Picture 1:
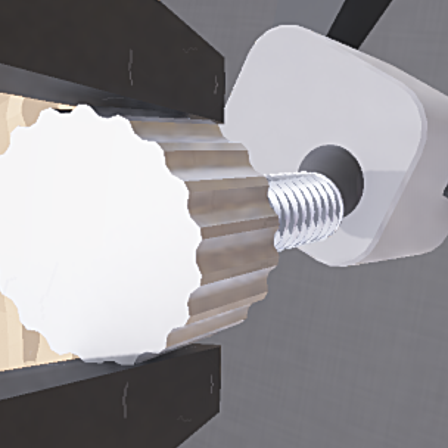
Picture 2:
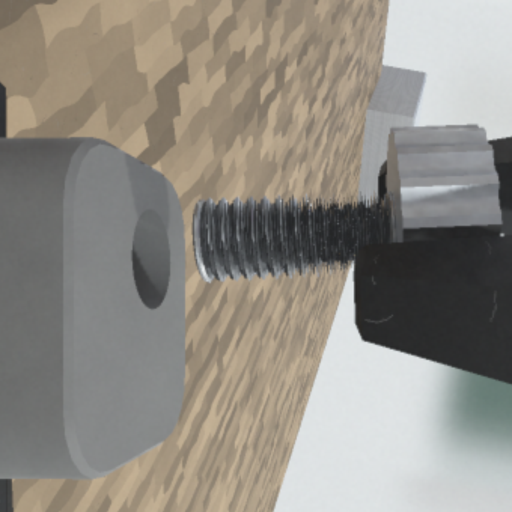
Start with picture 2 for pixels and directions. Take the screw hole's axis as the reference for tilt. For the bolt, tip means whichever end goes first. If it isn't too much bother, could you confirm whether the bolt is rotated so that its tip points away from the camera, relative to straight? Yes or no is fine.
No
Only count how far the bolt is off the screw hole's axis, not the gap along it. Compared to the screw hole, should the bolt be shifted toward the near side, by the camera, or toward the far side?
Toward the near side, 3 mm.
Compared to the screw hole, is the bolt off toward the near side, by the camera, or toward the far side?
Toward the far side, 3 mm.
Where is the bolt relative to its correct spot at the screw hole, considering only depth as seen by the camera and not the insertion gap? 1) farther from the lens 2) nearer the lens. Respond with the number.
1
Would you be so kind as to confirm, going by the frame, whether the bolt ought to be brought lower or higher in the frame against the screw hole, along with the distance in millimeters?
Lower, 2 mm
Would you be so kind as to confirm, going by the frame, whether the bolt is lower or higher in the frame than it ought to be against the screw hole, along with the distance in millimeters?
Higher, 2 mm
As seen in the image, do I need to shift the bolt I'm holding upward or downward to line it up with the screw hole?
downward
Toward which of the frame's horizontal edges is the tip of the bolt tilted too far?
Toward the bottom edge
